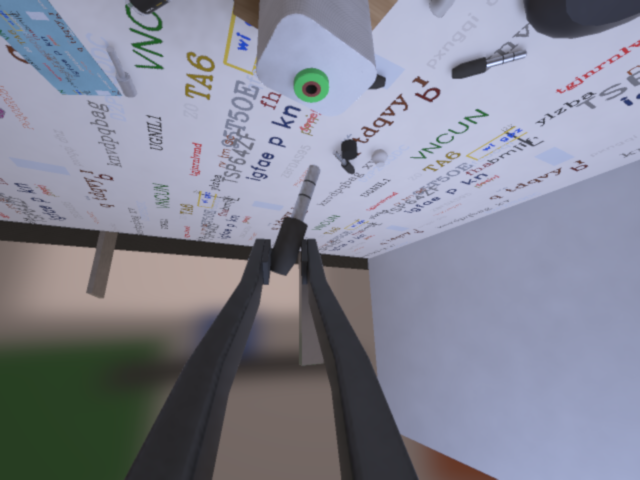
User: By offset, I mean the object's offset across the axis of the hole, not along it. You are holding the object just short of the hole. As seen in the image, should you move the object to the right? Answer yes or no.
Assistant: No
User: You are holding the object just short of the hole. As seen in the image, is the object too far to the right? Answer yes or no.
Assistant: Yes
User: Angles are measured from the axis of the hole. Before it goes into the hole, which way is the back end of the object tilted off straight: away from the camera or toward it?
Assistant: The back end is tilted 3.6° away from the camera.
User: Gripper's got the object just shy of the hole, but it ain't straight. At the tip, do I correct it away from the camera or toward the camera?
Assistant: Away
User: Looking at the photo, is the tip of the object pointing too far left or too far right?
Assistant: It's pointing too far right.
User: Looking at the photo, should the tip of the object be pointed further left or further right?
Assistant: It should be pointed further left.
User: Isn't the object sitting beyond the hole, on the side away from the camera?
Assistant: No
